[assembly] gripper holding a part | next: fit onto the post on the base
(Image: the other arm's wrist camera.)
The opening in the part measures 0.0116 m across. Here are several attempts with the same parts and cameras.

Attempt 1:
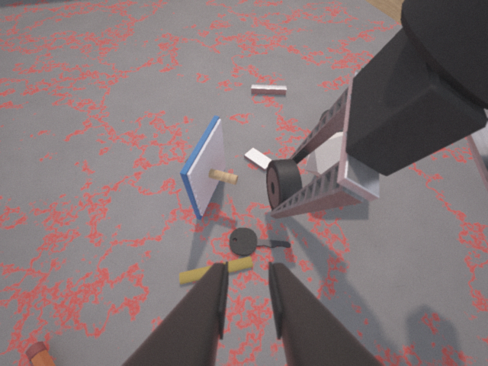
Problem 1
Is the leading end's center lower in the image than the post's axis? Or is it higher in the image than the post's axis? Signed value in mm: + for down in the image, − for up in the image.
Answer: -1.5
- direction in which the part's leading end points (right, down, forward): [-0.99, 0.10, -0.13]

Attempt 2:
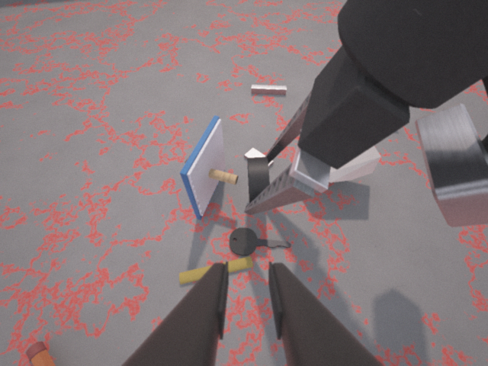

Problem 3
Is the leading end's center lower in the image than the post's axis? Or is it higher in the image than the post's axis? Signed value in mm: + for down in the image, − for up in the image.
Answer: 0.9
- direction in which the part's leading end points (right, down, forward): [-1.00, 0.05, 0.02]

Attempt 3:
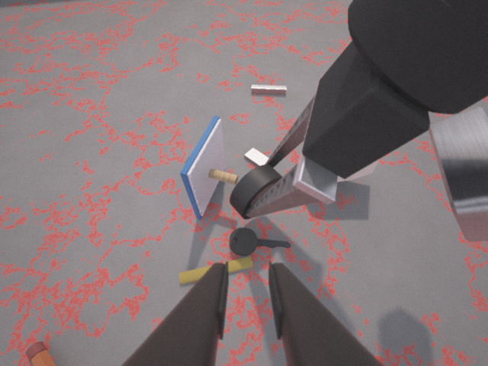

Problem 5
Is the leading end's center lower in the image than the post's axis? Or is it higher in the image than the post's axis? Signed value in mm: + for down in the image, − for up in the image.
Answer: 1.4
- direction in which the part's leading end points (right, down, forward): [-0.63, -0.65, 0.42]
